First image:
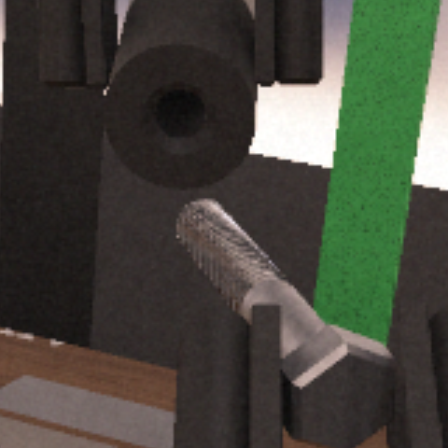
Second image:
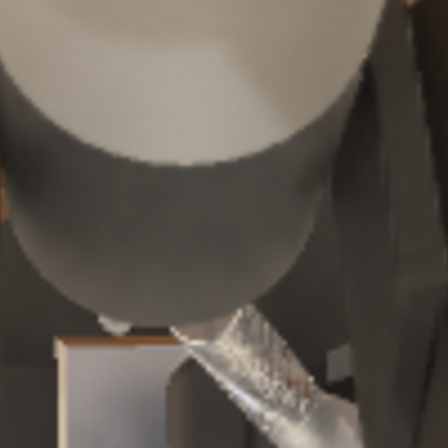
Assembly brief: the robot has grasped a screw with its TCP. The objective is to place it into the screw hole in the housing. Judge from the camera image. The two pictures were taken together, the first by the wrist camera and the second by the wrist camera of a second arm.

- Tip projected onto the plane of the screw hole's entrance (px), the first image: [211, 119]
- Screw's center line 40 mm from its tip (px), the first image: [344, 399]

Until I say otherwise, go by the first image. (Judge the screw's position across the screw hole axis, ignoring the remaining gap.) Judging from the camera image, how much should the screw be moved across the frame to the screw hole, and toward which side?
3.8 mm toward the left

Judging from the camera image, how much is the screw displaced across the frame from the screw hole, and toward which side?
3.8 mm toward the right
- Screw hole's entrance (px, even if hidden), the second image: [161, 174]
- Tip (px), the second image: [202, 305]
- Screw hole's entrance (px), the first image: [180, 119]
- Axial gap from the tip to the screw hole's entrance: 27.7 mm
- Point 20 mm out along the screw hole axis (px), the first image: [170, 192]
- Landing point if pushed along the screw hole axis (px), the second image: [226, 172]

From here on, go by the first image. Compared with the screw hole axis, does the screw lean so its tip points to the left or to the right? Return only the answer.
Left

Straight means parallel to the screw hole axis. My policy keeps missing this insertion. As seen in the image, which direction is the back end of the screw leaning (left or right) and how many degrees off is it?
Right, 18 degrees
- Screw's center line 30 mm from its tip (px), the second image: [305, 426]
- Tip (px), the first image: [202, 224]

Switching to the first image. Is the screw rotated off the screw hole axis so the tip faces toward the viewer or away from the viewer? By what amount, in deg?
Away, 8°

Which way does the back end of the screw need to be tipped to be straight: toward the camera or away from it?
The back end needs to be tipped away from the camera.
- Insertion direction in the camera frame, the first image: [-0.01, -0.62, 0.79]

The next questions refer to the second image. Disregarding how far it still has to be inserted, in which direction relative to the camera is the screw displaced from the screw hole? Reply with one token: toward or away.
away

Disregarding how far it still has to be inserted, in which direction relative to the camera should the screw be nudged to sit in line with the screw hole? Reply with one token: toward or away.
toward
